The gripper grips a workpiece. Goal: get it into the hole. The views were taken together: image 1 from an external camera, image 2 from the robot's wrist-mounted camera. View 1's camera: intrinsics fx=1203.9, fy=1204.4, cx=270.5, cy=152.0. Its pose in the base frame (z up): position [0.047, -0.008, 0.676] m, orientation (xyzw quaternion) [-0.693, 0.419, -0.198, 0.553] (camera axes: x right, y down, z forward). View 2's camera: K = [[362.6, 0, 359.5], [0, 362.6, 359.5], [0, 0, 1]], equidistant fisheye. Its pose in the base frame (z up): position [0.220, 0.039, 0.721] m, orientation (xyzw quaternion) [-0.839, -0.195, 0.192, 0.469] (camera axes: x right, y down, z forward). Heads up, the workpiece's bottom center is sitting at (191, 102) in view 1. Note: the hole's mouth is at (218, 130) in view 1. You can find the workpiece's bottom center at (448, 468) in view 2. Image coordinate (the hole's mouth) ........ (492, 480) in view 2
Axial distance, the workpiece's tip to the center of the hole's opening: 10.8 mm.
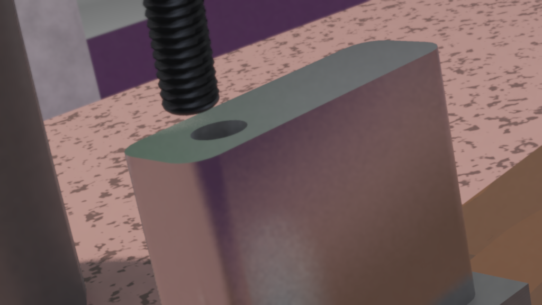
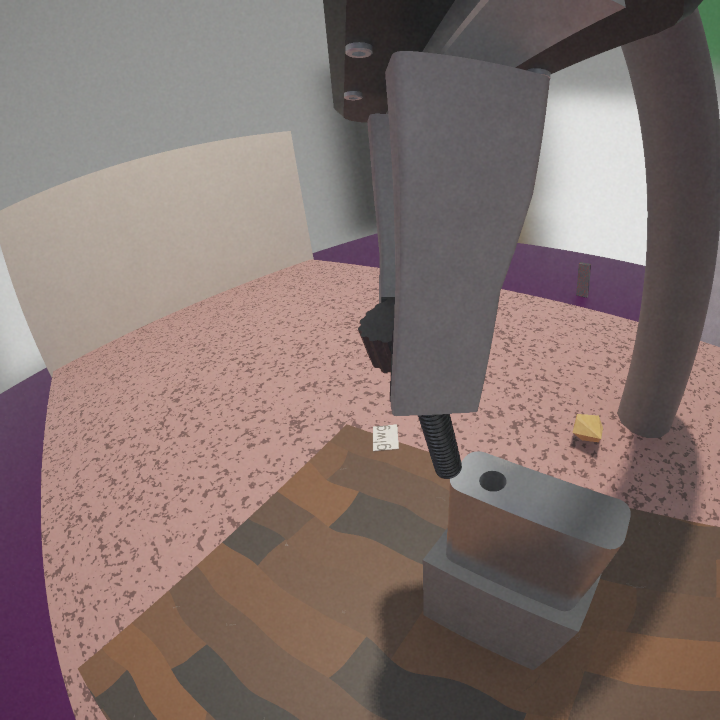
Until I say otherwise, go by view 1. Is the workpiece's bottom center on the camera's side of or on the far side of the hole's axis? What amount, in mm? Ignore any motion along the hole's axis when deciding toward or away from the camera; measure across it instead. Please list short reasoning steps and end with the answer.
View 1: bottom at (191, 102), hole at (218, 130)
View 2: bottom at (448, 468), hole at (492, 480)
Let g be the gap along the axis, d the offset away from view 1's camera, and s the offset to the right in view 1
s ≈ -3.7 mm
In view 1 it looks 5.4 mm out along the axis: 0.96 g + 0.28 d = 5.4
In view 2 it looks -16.4 mm across the axis (right is positive): 0.84 d + 0.55 s = -16.4
Solving: g = 10.6 mm, d = -17.1 mm
=> Camera's side, 17.1 mm

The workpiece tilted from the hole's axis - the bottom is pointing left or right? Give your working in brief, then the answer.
Bottom at (191, 102)
10 mm back along its center line: (181, 48)
If it were straight, that would be at (178, 45)
The difference has a component of 2.4 px right
At about 6.13 px/mm, that's 2.4 / 6.13 = 0.4 mm
Its rear end leans asin(0.4 / 10) = 2° that way, so its bottom points left
=> Left

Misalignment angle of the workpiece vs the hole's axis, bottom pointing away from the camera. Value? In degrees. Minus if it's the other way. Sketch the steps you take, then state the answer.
Bottom at (191, 102)
10 mm back along its center line: (181, 48)
If it were straight, that would be at (178, 45)
The difference has a component of 2.7 px towards the camera
At about 1.31 px/mm, that's 2.7 / 1.31 = 2.1 mm
Its rear end leans asin(2.1 / 10) = 12° that way, so its bottom points away from the camera
=> 12
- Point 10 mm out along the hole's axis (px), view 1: (207, 78)
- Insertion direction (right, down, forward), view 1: [0.19, 0.93, 0.31]
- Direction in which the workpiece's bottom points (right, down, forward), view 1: [0.12, 0.86, 0.49]
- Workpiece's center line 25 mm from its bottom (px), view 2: (435, 421)
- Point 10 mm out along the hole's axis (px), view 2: (495, 463)
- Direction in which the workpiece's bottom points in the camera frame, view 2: [0.33, 0.78, 0.53]
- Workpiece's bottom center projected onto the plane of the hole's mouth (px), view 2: (448, 487)
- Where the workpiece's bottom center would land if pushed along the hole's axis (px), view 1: (204, 162)
